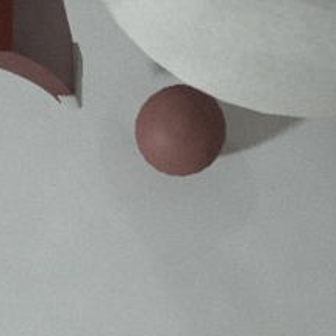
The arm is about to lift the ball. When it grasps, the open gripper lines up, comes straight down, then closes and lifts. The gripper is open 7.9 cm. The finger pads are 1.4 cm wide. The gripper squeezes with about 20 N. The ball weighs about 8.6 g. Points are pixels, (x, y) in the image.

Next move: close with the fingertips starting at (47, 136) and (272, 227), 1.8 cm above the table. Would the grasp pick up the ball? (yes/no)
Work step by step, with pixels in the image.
Way in: clear.
The fingers overlap it by 0.7 cm from their tips.
They meet a corner or a slope.
That's too steep for friction to hold.
Answer: no
